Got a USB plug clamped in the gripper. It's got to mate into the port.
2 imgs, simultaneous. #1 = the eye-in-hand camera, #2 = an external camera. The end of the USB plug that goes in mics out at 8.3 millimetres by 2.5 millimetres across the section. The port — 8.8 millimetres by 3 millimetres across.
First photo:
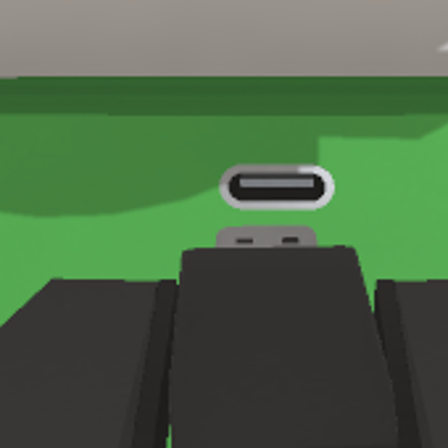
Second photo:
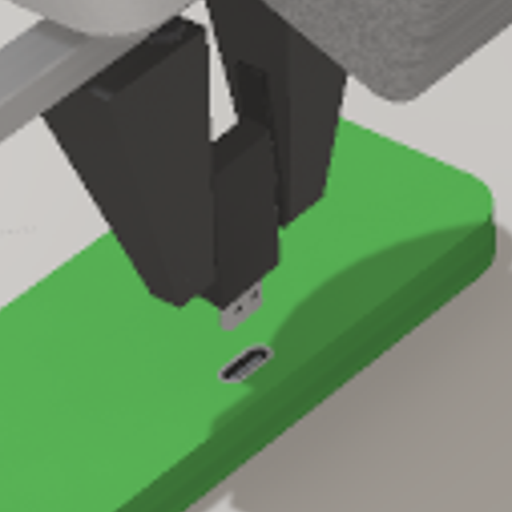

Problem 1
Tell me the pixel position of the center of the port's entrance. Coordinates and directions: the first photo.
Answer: (276,187)
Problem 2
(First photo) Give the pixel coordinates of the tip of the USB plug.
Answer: (265,238)
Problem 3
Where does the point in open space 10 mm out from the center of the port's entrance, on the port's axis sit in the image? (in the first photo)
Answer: (271,243)
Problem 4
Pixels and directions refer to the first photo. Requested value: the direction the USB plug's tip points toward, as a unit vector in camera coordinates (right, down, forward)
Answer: [-0.04, -0.27, 0.96]
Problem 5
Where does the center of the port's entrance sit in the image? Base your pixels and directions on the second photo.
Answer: (245,364)
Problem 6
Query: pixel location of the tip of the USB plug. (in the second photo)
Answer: (241,314)
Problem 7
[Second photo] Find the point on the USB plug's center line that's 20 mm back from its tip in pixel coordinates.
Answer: (234,214)
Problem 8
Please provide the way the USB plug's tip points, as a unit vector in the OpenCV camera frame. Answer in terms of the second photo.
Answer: [0.03, 0.63, 0.78]
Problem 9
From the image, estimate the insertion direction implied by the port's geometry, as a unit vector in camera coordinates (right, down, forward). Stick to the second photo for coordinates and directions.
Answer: [0.05, 0.72, 0.69]
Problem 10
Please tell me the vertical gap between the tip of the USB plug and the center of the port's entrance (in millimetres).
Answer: 9
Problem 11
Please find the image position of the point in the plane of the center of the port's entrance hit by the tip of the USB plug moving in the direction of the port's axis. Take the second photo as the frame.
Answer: (245,361)
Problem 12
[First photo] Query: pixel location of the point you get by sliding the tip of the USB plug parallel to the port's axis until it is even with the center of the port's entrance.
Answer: (270,190)
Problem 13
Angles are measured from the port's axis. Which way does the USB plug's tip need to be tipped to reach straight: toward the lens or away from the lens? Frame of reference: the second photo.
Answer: Toward the lens, by 7°.
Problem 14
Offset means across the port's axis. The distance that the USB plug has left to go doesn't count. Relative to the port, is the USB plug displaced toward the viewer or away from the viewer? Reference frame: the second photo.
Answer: Away from the viewer
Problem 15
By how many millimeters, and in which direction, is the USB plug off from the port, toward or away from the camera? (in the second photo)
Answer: 1 mm away from the camera
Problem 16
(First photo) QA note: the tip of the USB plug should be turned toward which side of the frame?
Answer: Right
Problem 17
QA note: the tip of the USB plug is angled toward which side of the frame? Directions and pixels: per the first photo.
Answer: Left
